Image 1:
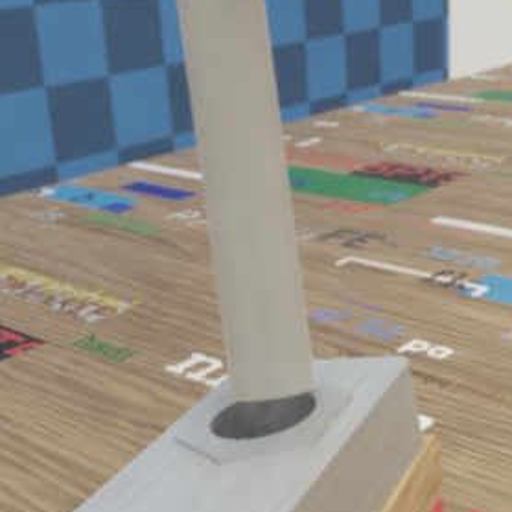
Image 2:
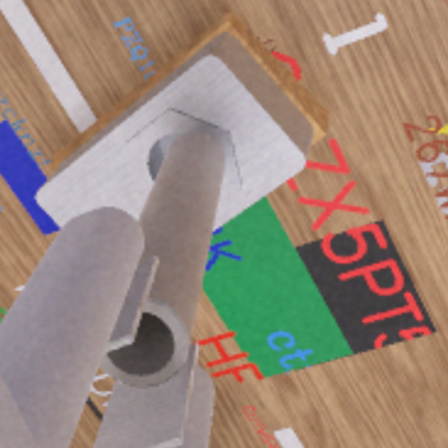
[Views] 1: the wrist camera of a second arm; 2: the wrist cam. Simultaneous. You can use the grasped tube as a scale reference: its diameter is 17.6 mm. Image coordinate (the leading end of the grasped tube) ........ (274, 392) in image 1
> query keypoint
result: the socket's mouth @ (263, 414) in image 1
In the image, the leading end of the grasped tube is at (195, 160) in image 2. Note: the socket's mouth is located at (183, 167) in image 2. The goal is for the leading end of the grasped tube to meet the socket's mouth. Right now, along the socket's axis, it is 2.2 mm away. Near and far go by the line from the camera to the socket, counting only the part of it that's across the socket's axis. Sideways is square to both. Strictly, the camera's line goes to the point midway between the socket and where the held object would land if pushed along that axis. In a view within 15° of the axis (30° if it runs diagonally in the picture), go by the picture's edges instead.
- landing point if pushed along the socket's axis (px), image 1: (276, 401)
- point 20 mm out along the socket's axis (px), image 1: (241, 323)
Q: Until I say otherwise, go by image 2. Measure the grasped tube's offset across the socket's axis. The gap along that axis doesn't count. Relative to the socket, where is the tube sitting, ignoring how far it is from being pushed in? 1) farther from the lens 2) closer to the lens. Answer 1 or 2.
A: 2
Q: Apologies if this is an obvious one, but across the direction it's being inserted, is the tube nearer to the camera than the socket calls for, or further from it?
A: nearer
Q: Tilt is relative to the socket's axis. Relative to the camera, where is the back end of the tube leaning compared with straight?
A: Toward the camera
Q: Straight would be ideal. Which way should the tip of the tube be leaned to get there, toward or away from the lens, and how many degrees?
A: Toward the lens, 13°
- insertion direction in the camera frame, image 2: [0.21, -0.42, 0.88]
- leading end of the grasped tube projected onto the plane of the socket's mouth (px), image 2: (197, 157)
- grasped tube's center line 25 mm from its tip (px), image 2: (187, 187)
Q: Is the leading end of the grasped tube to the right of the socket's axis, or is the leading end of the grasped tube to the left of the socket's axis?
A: right
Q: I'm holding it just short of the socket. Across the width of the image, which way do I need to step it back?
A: To the left.
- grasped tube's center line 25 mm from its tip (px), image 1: (257, 273)
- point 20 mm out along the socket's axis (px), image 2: (165, 199)
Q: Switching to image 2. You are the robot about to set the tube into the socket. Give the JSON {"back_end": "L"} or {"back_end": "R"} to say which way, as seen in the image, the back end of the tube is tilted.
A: {"back_end": "R"}
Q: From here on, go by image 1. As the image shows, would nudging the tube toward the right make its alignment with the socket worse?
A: Yes
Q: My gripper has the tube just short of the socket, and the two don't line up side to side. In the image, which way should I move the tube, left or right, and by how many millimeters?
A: Left, 3 mm
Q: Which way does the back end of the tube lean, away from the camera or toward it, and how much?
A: Away from the camera, 13 degrees.
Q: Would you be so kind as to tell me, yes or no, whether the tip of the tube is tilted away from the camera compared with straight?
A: No
